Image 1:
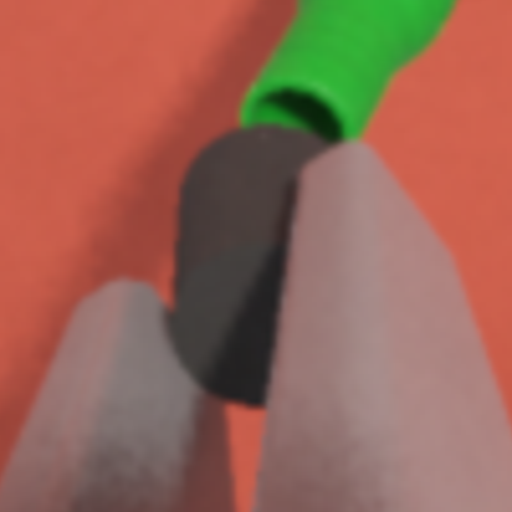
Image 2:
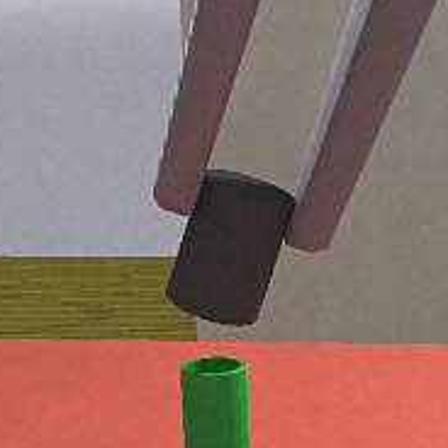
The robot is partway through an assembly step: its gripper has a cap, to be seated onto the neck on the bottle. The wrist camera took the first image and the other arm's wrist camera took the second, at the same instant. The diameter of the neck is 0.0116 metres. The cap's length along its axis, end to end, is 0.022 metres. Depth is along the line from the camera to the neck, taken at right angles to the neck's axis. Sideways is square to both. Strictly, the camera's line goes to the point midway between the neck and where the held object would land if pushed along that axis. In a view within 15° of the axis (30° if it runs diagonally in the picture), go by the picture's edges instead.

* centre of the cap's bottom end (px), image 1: (267, 201)
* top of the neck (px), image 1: (296, 130)
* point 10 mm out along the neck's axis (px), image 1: (263, 188)
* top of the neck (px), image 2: (213, 365)
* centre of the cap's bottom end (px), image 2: (211, 306)
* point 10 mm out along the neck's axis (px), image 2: (210, 309)
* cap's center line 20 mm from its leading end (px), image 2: (246, 198)
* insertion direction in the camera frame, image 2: [0.03, 0.97, 0.24]
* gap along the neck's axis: 10.8 mm
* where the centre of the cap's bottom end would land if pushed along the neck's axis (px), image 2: (214, 366)
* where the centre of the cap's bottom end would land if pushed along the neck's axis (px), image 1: (303, 138)

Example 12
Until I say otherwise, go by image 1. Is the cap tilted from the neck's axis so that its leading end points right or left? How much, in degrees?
left, 14°

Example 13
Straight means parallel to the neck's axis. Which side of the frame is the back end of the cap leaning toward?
Right

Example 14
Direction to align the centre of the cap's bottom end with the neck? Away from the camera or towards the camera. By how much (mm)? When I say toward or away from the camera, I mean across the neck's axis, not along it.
towards, 0.4 mm

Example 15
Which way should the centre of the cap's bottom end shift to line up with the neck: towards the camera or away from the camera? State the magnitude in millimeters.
towards, 0.4 mm

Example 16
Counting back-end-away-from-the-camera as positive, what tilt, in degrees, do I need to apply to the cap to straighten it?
15 degrees

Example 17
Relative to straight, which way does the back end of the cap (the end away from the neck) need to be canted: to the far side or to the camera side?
Far side

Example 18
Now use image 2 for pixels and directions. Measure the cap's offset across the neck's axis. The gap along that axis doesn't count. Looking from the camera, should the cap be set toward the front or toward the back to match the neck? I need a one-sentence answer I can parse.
It should be set toward the back.
